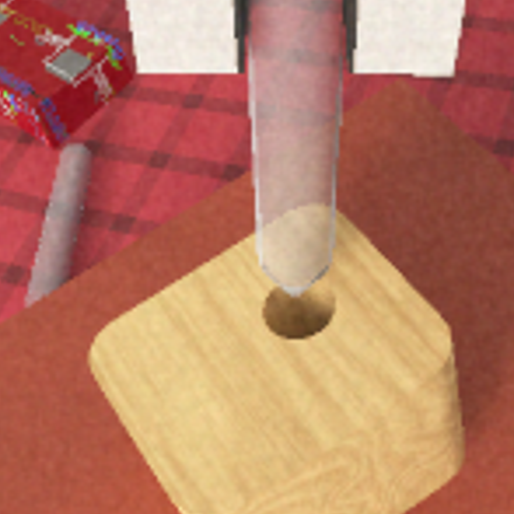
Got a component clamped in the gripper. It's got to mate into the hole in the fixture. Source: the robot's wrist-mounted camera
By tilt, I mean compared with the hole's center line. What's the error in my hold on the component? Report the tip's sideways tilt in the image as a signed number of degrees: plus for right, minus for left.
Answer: -9°

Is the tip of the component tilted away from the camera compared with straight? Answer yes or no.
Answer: yes

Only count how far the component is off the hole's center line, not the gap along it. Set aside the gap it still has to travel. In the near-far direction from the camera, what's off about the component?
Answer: It's too far from the camera.
